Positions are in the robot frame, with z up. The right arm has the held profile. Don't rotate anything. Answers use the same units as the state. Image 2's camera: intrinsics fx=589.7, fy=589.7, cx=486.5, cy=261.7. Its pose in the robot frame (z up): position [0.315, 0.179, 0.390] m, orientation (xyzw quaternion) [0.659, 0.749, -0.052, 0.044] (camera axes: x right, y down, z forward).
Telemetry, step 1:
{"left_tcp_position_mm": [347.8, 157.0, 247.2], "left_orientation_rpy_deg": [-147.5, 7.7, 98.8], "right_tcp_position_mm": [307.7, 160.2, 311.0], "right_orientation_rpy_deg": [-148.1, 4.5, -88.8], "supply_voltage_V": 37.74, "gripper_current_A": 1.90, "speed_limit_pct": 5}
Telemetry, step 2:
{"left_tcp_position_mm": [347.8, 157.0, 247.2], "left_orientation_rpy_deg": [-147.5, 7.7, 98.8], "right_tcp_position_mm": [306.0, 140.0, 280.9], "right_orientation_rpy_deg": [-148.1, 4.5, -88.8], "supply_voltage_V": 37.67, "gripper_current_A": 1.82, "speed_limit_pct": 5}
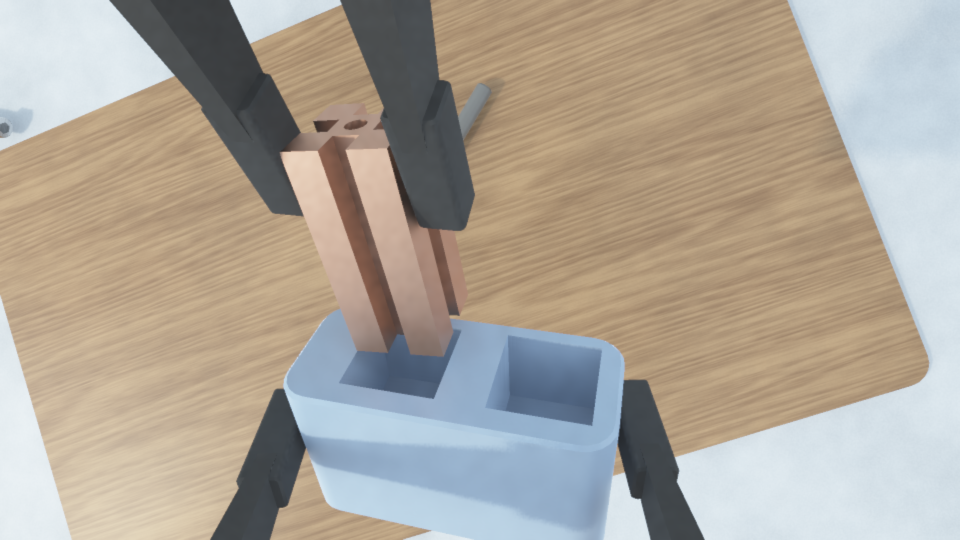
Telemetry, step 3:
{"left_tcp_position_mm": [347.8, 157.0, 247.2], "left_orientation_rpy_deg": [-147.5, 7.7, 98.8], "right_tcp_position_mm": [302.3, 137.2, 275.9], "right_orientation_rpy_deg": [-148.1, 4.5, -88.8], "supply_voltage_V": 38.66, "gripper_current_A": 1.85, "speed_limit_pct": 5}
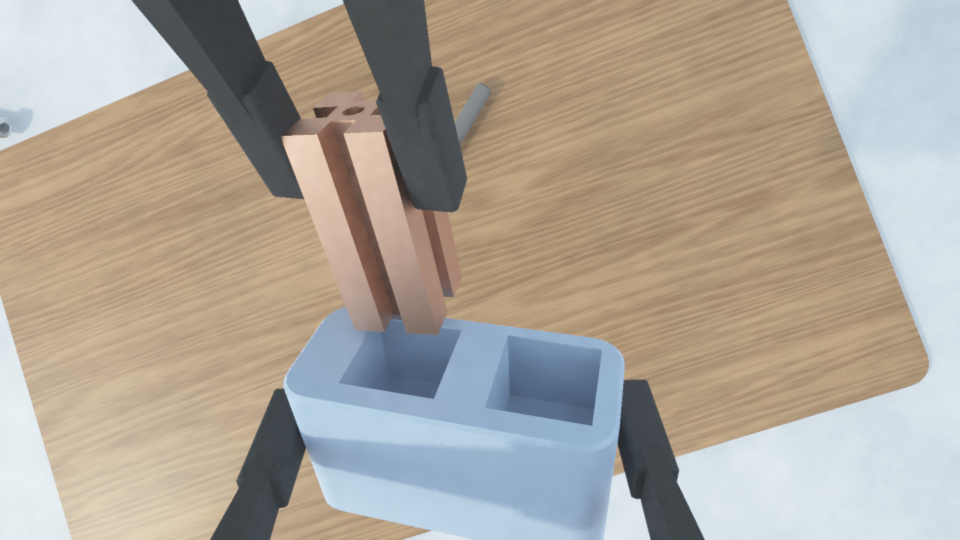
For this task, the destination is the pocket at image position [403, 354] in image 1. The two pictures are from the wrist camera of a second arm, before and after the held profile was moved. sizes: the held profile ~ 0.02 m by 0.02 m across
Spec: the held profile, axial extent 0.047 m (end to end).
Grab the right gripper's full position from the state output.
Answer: [302.3, 137.2, 275.9]
